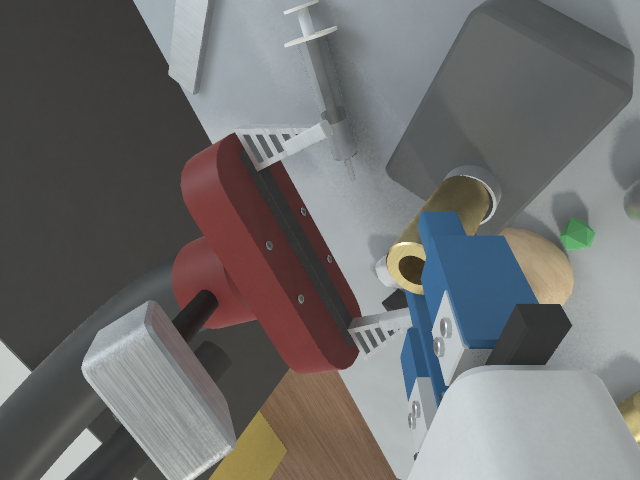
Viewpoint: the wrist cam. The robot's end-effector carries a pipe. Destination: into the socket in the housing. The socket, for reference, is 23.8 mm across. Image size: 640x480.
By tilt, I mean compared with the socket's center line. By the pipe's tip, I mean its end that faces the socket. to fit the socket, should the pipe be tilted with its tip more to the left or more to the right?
left
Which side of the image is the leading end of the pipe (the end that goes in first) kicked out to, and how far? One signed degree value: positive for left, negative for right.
-2°
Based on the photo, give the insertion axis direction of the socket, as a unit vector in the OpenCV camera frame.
[0.51, -0.57, 0.65]
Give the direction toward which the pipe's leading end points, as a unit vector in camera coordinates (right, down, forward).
[0.54, -0.53, 0.66]
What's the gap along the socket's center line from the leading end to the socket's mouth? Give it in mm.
0.6 mm
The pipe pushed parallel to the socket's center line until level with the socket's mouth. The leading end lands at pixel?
[462, 198]
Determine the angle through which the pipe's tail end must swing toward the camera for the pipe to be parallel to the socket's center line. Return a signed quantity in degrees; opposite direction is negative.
-1
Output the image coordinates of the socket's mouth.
[464, 202]
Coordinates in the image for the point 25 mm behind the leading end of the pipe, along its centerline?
[442, 228]
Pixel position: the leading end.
[461, 199]
